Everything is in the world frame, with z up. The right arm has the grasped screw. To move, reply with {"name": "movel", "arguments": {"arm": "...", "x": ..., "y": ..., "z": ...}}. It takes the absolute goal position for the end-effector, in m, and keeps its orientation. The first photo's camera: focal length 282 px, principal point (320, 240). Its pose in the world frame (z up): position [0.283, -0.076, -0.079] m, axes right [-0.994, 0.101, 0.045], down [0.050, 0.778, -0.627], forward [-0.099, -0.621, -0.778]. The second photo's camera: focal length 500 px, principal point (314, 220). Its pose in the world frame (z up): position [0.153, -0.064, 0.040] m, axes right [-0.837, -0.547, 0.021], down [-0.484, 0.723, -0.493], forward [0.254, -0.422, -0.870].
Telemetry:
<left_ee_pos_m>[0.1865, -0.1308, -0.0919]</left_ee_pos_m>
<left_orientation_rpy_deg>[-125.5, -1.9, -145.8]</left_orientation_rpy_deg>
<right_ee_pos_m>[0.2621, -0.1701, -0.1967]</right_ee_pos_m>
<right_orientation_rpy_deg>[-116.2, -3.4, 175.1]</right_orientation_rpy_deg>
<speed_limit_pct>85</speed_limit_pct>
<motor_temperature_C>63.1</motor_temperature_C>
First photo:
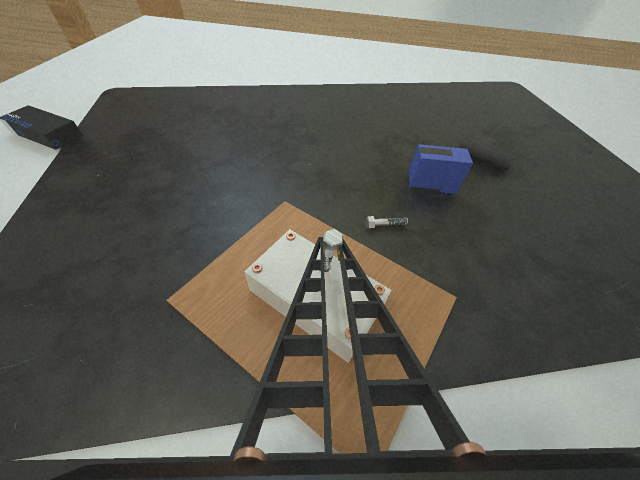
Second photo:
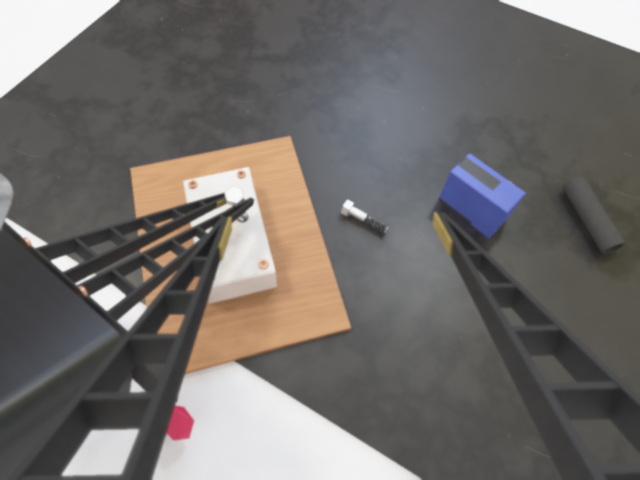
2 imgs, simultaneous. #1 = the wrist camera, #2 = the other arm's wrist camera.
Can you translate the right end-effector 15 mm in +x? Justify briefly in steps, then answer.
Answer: Now at [0.2621, -0.1701, -0.1967]
Move by [0.0150, 0.0000, 0.0000]
x: 0.2621 + 0.0150 = 0.2771
y: -0.1701 + 0.0000 = -0.1701
z: -0.1967 + 0.0000 = -0.1967
Final answer: {"name": "movel", "arguments": {"arm": "right", "x": 0.2771, "y": -0.1701, "z": -0.1967}}
